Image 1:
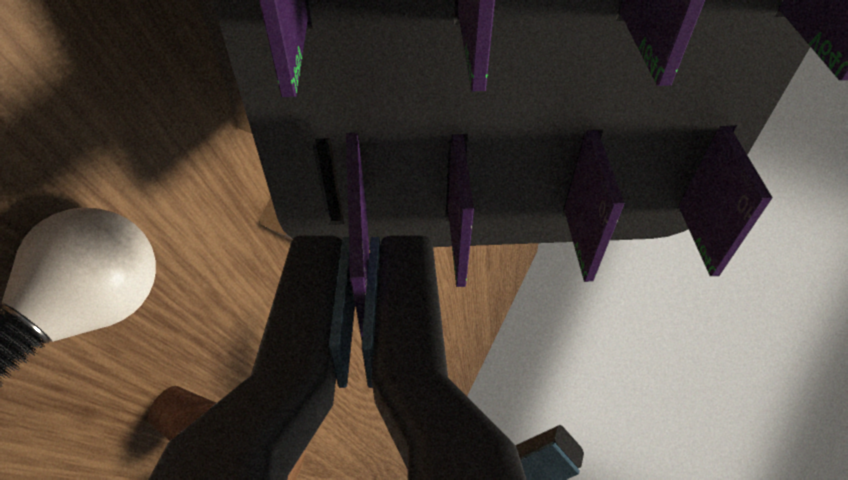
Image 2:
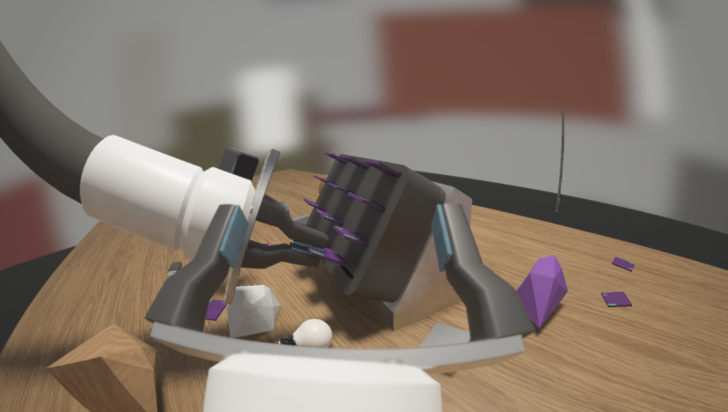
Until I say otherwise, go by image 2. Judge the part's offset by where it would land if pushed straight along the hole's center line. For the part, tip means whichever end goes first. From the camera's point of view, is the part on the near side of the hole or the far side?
The far side.

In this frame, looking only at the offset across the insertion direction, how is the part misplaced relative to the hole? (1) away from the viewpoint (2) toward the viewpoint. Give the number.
1

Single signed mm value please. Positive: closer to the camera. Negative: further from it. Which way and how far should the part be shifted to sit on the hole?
4

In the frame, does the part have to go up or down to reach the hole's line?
It has to go down in the frame.

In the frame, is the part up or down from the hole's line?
It's up from the line in the frame.

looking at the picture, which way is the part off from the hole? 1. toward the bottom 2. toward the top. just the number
2

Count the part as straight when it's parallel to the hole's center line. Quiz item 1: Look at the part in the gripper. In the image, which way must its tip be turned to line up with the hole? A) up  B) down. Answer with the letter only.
A

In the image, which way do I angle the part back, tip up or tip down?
Tip up

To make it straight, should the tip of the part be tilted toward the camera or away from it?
The tip should be tilted 4° toward the camera.

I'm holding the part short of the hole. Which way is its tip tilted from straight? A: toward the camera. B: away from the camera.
B
